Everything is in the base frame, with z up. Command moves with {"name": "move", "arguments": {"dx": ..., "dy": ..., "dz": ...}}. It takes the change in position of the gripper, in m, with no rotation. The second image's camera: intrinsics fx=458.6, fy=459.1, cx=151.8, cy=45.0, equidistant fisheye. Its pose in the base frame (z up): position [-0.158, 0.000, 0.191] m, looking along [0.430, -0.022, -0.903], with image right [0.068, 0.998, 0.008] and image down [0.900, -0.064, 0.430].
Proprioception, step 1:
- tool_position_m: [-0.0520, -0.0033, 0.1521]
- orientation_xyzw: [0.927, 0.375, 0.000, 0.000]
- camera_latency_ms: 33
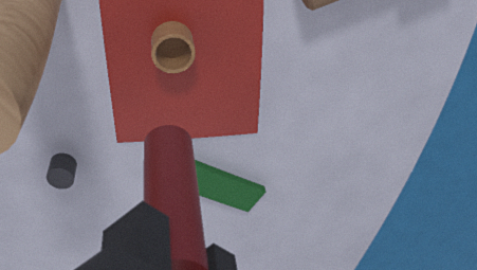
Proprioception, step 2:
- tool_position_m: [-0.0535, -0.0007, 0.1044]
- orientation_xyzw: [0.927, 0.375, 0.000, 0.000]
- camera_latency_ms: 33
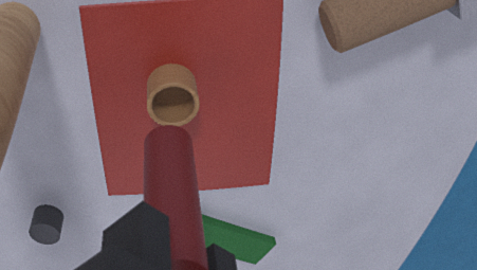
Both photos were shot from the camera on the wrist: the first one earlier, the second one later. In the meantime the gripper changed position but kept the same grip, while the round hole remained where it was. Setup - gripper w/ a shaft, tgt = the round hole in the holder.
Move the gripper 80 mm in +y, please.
{"name": "move", "arguments": {"dx": 0.0000, "dy": 0.0800, "dz": 0.0000}}

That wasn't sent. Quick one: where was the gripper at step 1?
[-0.0520, -0.0033, 0.1521]
